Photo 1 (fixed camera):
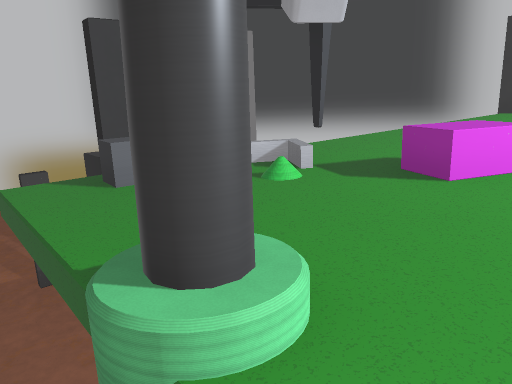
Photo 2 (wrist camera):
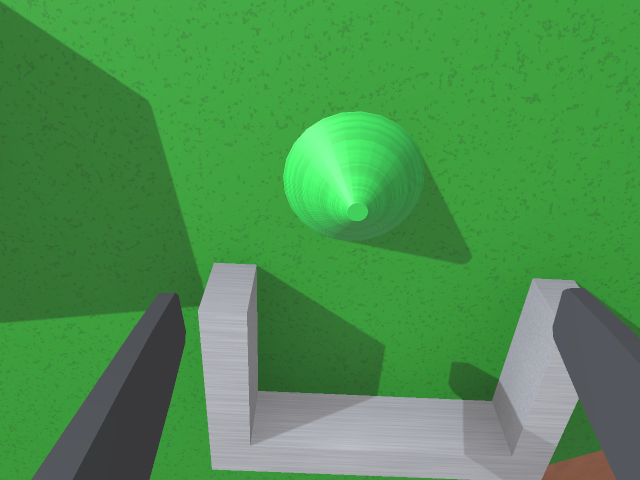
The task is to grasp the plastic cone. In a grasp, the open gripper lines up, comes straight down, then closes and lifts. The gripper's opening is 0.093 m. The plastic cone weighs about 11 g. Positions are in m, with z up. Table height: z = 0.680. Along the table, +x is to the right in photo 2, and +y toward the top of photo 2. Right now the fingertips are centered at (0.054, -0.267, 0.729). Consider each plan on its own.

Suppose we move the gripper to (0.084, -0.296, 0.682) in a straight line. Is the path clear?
No.

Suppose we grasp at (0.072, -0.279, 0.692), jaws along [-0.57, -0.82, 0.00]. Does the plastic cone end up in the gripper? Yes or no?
No
